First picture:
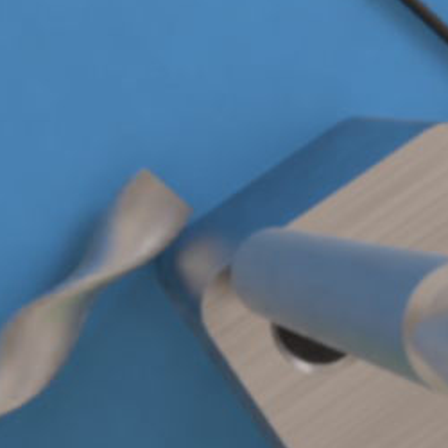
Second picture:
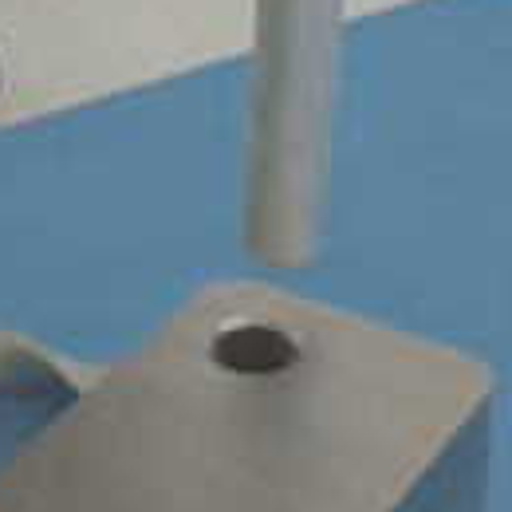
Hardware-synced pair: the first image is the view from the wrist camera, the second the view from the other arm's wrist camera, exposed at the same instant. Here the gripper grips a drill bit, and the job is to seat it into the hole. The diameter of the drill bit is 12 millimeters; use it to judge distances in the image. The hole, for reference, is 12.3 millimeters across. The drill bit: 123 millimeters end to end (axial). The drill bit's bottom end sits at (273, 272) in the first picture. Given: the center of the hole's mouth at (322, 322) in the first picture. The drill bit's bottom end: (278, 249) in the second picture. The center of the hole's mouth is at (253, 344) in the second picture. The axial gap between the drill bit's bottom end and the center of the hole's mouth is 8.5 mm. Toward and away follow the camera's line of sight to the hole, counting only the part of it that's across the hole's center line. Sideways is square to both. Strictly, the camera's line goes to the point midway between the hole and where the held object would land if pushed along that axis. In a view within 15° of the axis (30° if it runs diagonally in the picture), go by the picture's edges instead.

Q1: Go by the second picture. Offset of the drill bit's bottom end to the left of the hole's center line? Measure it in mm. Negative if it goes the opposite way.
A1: -3.8
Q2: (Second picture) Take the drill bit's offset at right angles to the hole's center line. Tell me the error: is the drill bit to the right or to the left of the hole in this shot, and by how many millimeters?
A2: To the right, 3.8 millimeters
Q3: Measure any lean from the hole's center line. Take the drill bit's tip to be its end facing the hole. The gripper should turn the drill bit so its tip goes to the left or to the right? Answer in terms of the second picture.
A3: So the tip goes to the right.
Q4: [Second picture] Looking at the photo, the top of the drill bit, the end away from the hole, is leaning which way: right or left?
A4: right
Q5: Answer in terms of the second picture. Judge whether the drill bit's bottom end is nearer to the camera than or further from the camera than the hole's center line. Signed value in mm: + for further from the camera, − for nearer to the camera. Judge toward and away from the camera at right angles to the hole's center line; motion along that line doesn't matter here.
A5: 11.7
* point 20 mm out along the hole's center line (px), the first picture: (374, 355)
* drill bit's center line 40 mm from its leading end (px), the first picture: (401, 310)
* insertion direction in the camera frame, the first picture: [-0.02, -0.02, 1.00]
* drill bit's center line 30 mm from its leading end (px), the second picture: (294, 68)
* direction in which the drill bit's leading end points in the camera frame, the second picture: [-0.03, 0.90, 0.44]
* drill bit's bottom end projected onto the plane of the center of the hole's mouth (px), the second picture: (278, 297)
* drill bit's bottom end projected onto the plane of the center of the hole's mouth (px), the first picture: (256, 262)
